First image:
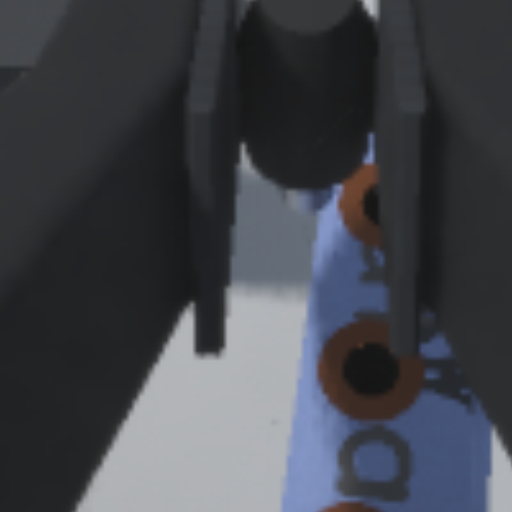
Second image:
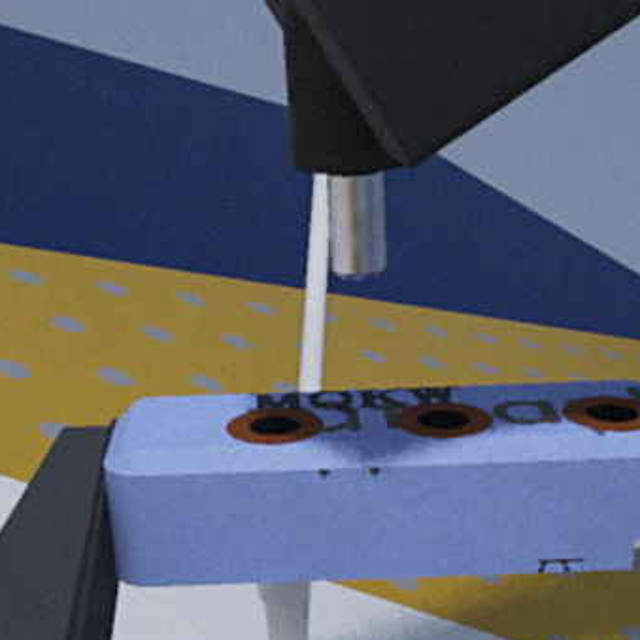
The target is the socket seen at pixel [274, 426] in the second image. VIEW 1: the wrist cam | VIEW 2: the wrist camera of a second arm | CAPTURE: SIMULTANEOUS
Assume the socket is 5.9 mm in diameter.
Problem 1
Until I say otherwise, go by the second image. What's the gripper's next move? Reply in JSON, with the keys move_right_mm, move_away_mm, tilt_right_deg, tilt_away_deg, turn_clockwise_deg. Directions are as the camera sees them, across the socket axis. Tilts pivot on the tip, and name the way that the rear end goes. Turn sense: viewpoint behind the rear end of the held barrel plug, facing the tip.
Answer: {"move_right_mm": -9.4, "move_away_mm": 7.7, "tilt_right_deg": 2, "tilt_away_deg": 0, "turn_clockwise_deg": 0}
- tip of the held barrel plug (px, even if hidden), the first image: (307, 192)
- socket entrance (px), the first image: (388, 204)
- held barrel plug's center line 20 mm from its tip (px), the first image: (307, 80)
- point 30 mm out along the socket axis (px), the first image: (401, 63)
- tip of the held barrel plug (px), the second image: (359, 274)
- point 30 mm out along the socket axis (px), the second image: (263, 154)
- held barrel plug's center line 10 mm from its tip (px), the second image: (354, 173)
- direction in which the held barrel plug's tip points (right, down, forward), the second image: [0.07, 0.91, 0.41]
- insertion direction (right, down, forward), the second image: [0.03, 0.91, 0.41]
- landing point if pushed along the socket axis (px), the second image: (361, 450)
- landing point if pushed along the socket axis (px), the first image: (307, 272)
